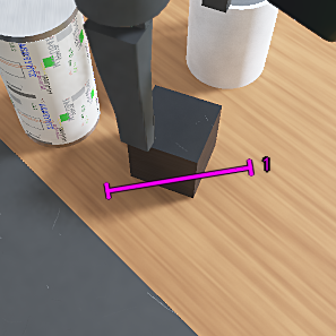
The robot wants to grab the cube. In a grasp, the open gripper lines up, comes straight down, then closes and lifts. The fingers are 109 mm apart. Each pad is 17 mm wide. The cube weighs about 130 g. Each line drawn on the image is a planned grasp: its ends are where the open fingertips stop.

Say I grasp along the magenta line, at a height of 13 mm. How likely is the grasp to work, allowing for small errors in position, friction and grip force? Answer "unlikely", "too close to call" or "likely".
unlikely
